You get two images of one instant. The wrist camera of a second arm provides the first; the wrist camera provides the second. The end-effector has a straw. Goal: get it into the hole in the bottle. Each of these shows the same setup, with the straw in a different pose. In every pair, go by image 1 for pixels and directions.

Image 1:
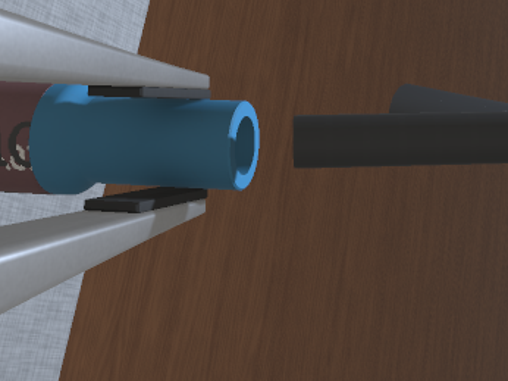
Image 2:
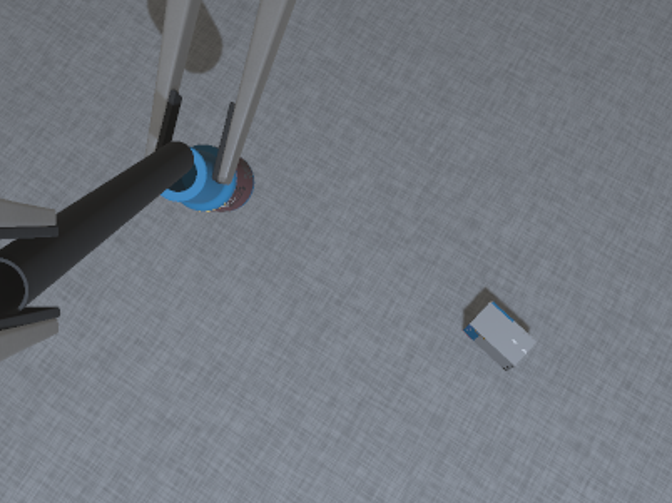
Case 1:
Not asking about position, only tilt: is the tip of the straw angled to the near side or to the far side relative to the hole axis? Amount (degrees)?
near side, 12.6 degrees
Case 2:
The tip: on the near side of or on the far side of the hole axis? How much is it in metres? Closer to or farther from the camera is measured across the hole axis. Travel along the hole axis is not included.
near side, 0.0043 m
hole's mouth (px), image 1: (245, 145)

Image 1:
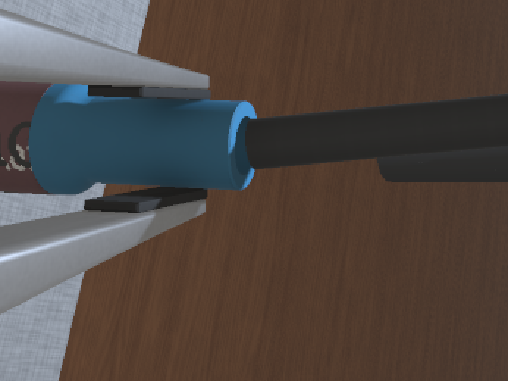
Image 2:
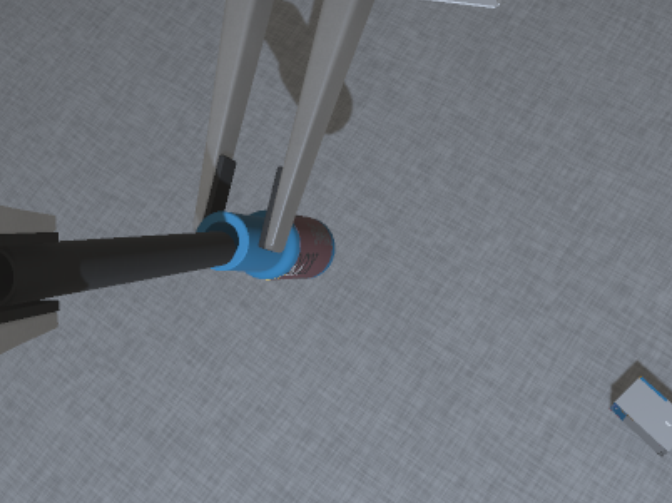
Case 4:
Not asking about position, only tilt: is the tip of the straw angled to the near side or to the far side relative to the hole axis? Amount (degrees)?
near side, 1.6 degrees
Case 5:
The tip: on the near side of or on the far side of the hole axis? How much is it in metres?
far side, 0.0023 m
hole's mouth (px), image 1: (245, 145)

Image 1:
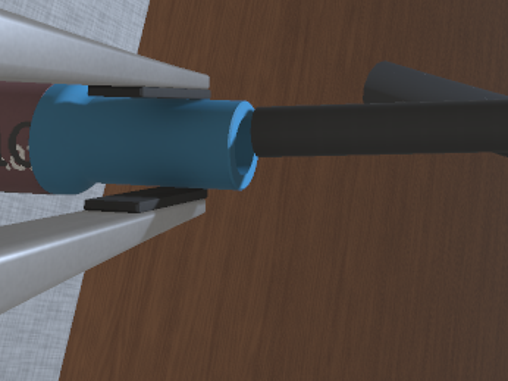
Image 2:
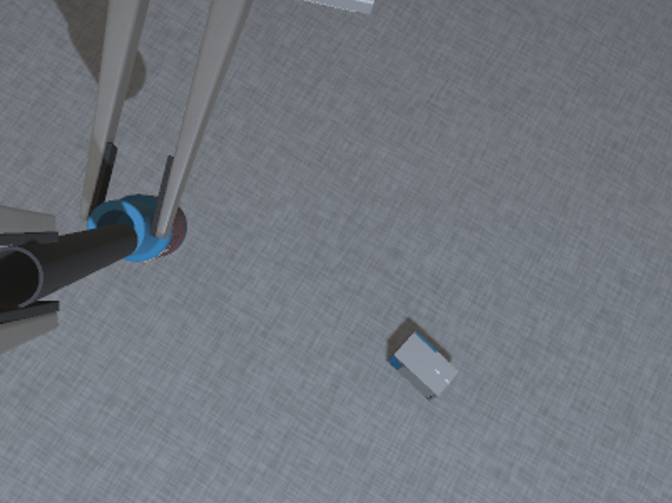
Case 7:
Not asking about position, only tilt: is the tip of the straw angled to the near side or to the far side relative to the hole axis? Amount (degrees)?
near side, 0.4 degrees
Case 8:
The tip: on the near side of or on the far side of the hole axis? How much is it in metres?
far side, 0.0026 m
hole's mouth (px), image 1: (245, 145)

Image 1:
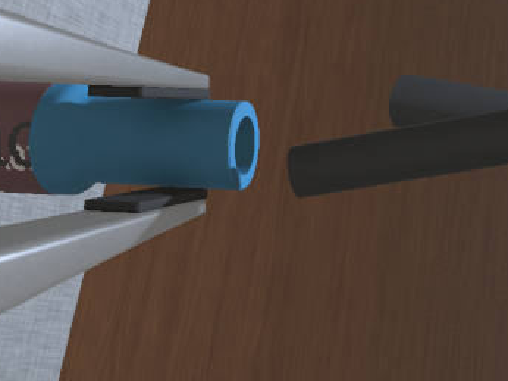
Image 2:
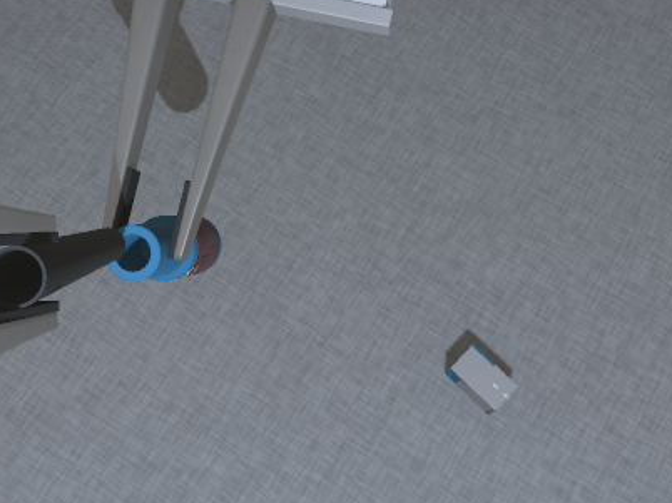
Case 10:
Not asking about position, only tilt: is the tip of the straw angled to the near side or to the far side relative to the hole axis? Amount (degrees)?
far side, 3.1 degrees
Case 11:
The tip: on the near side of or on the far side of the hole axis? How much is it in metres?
near side, 0.0016 m
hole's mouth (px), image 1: (245, 145)

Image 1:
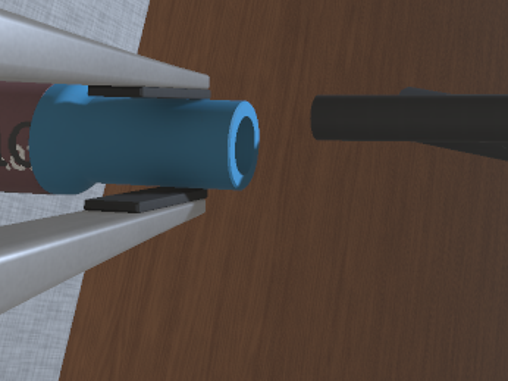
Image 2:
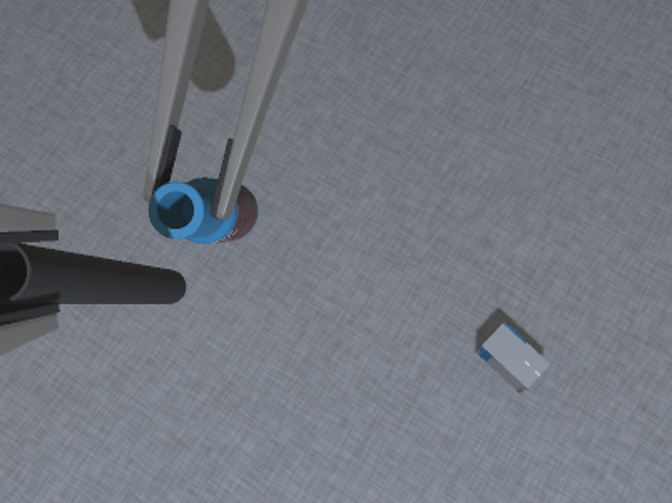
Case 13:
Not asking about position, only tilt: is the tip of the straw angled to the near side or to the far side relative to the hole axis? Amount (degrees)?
far side, 6.2 degrees
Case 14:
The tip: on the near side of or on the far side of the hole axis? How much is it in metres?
far side, 0.0221 m
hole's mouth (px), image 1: (245, 145)

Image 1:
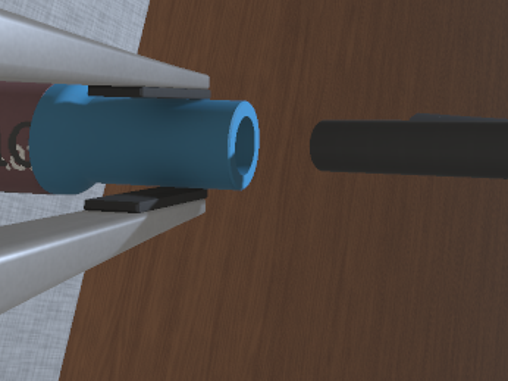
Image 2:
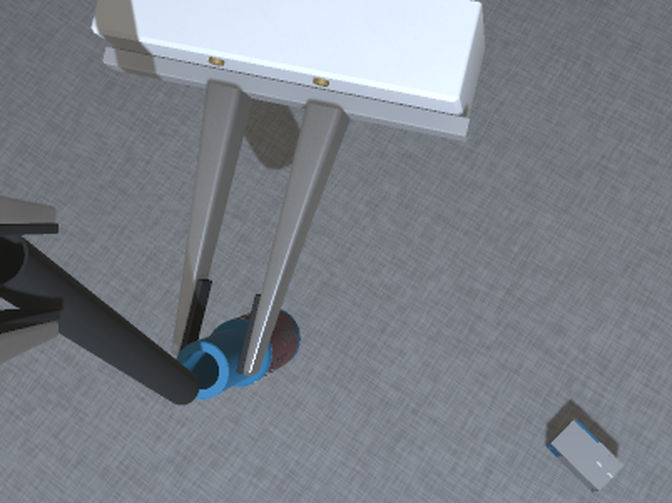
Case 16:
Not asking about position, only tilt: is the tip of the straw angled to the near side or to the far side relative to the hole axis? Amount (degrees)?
far side, 21.1 degrees
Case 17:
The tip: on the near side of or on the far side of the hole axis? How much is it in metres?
far side, 0.0023 m
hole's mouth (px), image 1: (245, 145)
